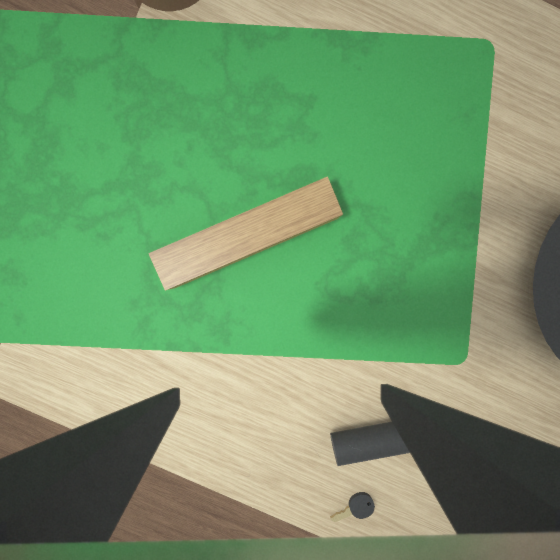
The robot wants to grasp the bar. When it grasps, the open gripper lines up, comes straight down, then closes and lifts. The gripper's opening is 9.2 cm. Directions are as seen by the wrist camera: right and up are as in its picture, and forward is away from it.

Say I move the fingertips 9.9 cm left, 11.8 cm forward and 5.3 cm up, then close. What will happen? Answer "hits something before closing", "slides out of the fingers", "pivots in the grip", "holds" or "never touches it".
slides out of the fingers
